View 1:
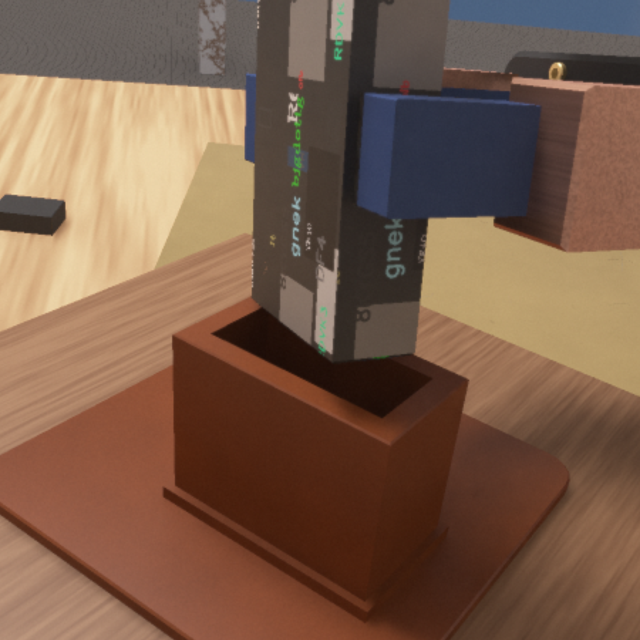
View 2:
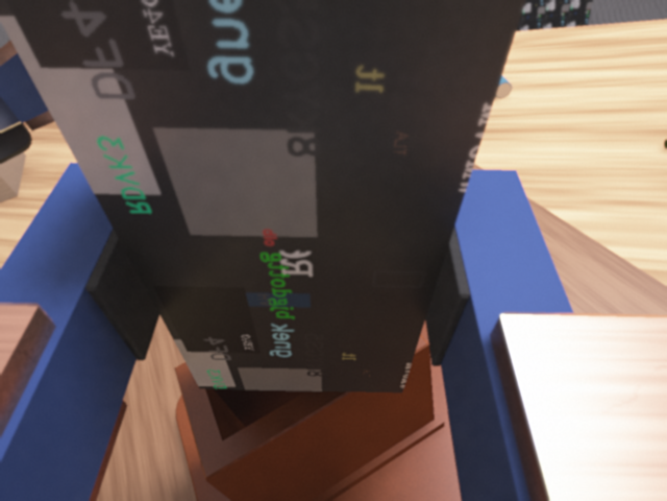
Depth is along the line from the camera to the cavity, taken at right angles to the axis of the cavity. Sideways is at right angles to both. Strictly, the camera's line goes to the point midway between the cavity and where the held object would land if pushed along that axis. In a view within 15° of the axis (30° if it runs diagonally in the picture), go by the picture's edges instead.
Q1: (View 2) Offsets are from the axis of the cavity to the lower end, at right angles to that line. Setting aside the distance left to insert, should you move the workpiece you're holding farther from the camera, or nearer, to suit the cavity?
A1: Farther

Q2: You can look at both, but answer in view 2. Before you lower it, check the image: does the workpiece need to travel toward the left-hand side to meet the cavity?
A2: Yes

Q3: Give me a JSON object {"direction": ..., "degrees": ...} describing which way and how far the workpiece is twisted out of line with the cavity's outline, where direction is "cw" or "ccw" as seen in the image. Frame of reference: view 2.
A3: {"direction": "cw", "degrees": 29}

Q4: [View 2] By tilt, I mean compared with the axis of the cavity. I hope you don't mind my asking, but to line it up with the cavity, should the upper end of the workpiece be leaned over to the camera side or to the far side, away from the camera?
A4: Far side

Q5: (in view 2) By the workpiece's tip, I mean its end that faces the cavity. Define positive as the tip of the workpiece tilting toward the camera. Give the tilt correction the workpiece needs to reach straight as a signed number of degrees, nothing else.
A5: 8

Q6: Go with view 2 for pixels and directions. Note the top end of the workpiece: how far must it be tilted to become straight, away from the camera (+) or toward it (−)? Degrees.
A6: 8°

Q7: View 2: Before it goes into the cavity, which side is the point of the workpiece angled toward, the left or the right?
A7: It's angled toward the left.
